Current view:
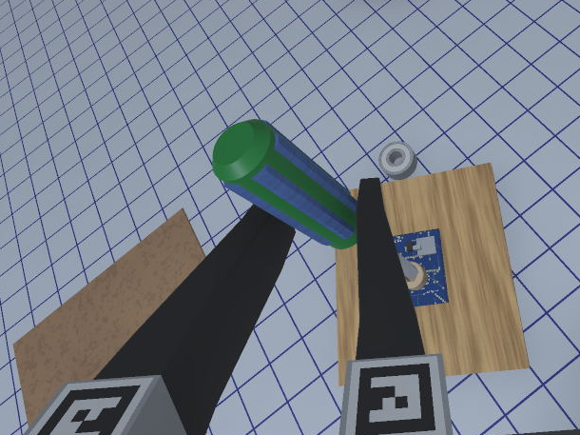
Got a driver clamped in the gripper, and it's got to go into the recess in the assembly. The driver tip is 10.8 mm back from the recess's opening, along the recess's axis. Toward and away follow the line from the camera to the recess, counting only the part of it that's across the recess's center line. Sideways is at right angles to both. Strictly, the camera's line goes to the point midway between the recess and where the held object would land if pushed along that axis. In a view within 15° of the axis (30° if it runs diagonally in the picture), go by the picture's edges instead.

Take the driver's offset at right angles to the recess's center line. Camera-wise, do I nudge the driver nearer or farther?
farther

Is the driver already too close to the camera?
Yes

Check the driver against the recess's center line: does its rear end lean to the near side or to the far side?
far side

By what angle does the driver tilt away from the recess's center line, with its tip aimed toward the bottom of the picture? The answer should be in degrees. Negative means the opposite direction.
2

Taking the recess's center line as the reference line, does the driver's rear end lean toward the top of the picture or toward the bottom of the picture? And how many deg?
up, 2°

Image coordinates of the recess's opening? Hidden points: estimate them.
(410, 274)

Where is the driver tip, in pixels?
(412, 272)

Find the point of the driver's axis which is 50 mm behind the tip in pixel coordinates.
(366, 239)

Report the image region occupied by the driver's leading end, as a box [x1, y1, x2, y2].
[407, 267, 418, 278]

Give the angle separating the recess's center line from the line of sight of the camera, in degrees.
17°

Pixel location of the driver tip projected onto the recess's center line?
(404, 271)

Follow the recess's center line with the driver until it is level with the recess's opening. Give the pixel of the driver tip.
(418, 275)
